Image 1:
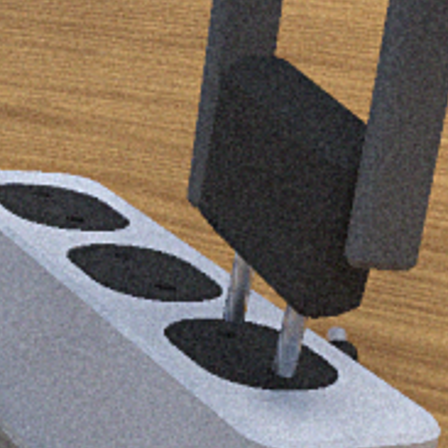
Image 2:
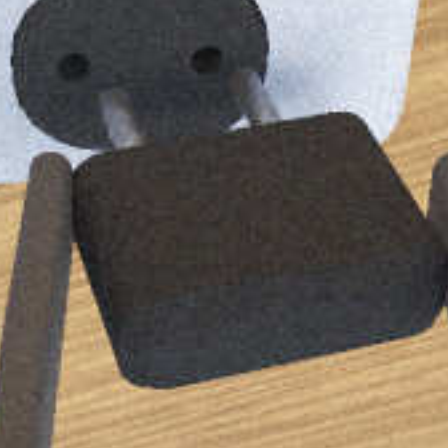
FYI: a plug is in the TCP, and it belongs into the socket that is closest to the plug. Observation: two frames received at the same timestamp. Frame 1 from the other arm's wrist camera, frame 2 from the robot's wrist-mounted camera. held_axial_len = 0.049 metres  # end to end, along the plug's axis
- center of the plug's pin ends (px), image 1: (257, 346)
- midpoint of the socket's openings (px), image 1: (251, 352)
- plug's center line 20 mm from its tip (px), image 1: (278, 251)
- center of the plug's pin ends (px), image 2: (177, 87)
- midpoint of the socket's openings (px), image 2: (141, 64)
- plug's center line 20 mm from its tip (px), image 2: (221, 177)
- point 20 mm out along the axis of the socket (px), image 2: (157, 144)
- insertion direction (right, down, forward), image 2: [-0.13, -0.62, 0.78]
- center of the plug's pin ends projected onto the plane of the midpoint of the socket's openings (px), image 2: (174, 75)
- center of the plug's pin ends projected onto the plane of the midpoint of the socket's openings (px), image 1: (254, 362)

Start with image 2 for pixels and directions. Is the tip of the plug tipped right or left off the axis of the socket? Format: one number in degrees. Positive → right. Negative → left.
-8.4

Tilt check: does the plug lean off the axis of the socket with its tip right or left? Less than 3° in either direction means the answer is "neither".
left

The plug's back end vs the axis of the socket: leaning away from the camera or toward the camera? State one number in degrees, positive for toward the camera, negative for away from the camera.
-6.0

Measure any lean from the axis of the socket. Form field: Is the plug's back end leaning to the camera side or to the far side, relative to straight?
The back end leans 6.0° to the far side.

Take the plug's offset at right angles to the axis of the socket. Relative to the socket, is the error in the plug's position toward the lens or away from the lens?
Away from the lens

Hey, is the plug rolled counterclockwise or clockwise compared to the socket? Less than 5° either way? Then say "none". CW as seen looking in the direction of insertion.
none

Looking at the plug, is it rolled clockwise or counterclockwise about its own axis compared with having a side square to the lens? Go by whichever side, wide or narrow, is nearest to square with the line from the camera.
clockwise

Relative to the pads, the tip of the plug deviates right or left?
left

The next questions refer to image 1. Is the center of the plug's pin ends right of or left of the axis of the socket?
right
